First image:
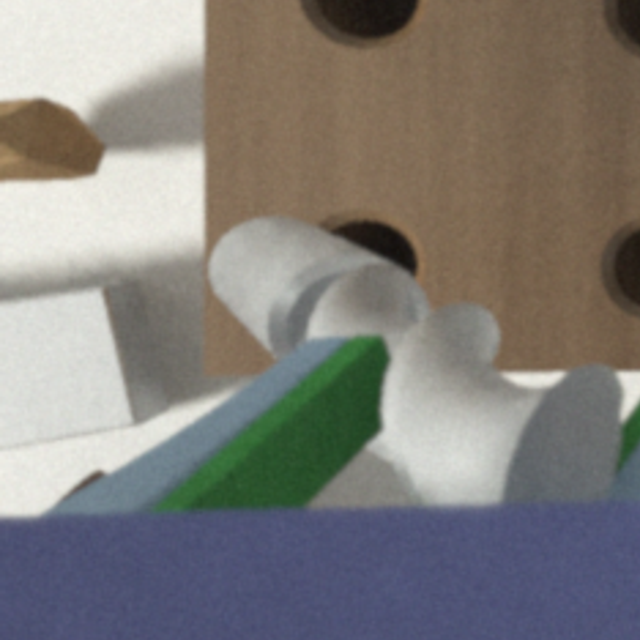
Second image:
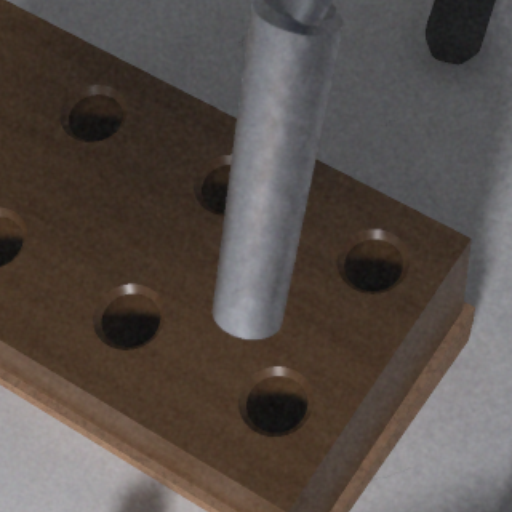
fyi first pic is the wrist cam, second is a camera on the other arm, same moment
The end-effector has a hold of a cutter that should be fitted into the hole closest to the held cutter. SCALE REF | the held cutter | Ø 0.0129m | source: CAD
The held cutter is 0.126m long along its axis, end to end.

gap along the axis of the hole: 3.2 cm
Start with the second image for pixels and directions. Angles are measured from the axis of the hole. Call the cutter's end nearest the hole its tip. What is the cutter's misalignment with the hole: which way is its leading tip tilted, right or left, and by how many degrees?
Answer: Left, 21.2 degrees
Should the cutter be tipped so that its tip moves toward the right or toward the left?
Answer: Its tip should move toward the right.
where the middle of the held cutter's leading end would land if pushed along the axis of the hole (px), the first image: [371, 250]
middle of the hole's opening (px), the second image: [276, 401]
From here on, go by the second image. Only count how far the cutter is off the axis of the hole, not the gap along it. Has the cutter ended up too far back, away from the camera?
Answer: Yes
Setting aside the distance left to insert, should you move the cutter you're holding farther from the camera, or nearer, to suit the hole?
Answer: Nearer
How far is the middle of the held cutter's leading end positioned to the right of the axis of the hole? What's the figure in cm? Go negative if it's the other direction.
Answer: -0.1
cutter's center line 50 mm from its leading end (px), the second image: [291, 51]
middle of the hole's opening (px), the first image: [362, 265]
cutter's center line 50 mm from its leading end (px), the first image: [341, 315]
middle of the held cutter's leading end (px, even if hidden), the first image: [273, 267]
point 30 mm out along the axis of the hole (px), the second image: [255, 336]
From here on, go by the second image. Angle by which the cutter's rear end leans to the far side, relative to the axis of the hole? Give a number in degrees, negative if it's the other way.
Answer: 17.1
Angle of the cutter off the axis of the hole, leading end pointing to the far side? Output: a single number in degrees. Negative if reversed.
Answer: -17.1
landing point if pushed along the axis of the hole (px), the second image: [270, 392]
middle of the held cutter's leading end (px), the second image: [246, 320]
